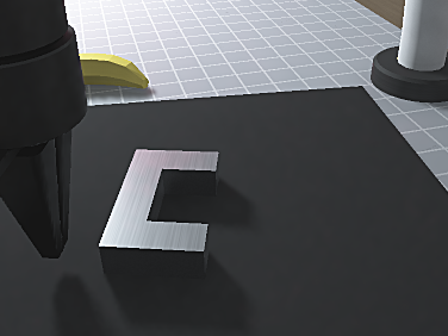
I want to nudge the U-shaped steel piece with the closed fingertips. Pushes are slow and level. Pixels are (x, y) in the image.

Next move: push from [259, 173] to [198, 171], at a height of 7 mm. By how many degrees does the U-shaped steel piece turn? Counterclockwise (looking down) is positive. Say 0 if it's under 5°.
14
